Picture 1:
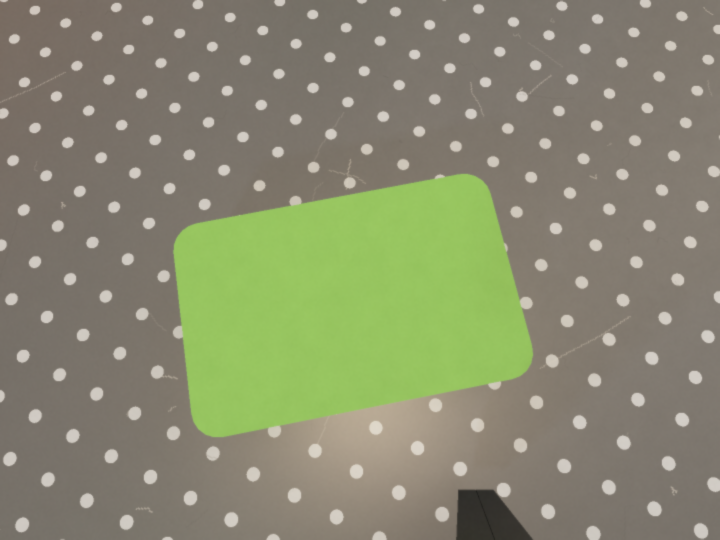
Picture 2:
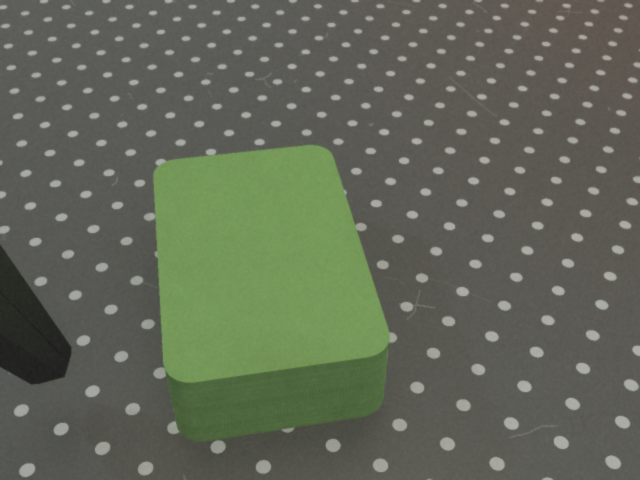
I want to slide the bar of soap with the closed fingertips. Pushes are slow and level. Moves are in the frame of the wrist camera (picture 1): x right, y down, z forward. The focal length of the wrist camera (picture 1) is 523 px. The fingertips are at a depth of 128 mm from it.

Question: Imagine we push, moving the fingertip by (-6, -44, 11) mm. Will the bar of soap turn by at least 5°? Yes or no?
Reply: Yes
